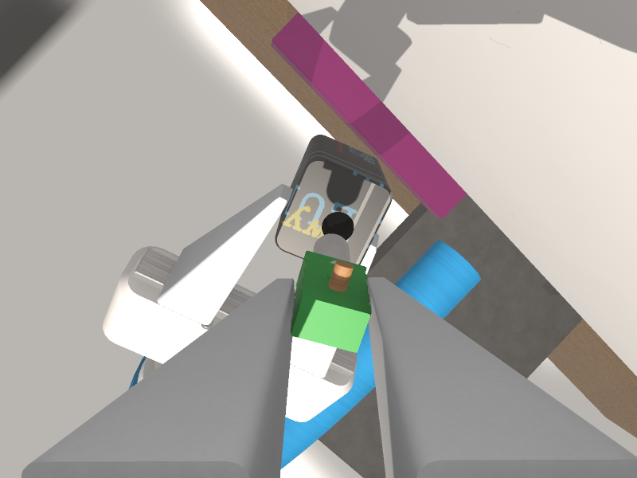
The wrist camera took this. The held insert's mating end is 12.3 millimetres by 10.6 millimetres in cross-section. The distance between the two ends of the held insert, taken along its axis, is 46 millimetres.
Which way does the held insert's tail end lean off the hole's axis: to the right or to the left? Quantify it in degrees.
0°

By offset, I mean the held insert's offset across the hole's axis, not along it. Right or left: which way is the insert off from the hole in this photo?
It's off to the left.

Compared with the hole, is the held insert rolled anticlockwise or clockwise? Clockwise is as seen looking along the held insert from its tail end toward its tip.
anticlockwise

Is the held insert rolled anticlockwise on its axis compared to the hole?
yes

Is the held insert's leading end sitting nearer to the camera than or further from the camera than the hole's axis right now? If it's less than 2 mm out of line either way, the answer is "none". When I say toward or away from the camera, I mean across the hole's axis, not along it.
none

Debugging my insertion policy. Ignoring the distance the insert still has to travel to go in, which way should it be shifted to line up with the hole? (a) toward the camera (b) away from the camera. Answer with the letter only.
b

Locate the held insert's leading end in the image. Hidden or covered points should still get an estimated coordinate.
[331, 249]

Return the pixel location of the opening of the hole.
[337, 227]

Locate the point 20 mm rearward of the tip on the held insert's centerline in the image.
[331, 277]

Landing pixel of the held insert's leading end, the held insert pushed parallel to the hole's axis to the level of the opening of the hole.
[331, 225]
